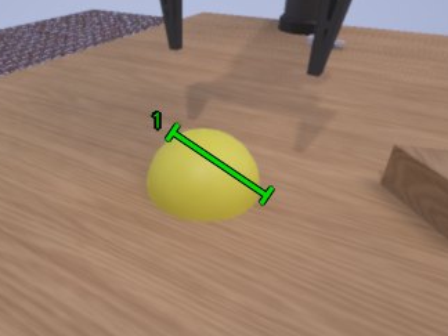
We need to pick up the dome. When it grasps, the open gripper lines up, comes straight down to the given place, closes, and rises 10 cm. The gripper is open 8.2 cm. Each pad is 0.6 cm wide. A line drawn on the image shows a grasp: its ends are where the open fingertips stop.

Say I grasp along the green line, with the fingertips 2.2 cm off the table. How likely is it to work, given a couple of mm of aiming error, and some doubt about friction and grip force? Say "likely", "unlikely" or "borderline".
unlikely
